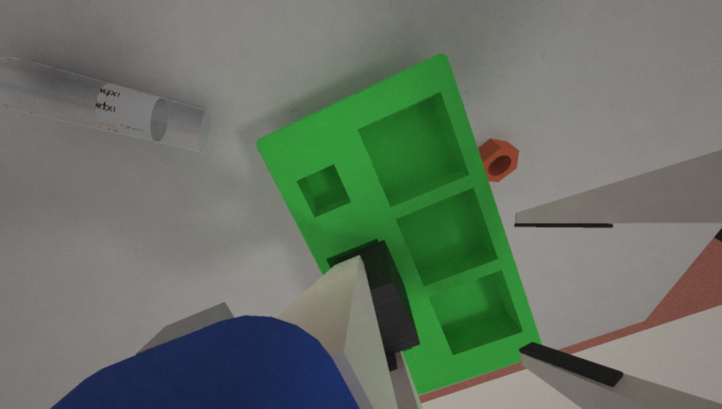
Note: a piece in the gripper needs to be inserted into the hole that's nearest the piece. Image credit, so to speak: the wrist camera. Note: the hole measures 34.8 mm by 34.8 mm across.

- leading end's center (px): (369, 272)
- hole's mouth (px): (362, 272)
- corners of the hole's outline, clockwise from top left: (325, 259), (377, 238), (398, 285), (348, 304)
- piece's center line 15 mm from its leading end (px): (370, 285)
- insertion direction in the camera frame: [0.02, -0.23, 0.97]
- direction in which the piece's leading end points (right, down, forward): [0.02, -0.23, 0.97]
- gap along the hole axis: 0.1 mm
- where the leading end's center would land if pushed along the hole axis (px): (369, 272)
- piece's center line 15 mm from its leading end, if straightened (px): (370, 285)
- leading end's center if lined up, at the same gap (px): (362, 272)
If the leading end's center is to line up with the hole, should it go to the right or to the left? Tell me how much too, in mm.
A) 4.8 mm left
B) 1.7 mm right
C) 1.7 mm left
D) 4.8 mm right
A
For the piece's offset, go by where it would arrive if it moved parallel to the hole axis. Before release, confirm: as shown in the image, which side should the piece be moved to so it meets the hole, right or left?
Left
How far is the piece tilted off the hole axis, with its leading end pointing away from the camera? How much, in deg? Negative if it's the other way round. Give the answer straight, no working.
0
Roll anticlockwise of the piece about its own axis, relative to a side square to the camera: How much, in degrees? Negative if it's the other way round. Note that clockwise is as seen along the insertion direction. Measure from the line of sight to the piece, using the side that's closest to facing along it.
22
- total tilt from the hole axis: 0°
